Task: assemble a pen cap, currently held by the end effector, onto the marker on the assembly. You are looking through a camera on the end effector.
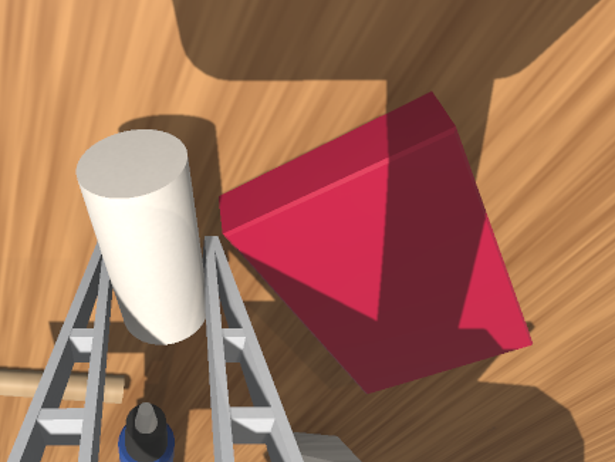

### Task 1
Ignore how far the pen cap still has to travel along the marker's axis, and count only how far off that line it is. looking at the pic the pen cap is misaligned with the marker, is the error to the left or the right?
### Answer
to the right
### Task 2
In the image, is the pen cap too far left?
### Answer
No
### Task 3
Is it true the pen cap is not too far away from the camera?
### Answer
Yes
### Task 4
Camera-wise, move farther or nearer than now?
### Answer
Farther
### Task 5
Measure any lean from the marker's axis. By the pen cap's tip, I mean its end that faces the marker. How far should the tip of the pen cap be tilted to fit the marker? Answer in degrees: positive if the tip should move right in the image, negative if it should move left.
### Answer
-9°
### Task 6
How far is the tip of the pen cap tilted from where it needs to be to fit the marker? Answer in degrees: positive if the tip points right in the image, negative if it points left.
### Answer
+9°
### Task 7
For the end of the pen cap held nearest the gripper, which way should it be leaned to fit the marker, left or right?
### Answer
right
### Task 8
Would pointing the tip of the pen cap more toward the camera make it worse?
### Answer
Yes
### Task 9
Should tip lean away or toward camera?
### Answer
away
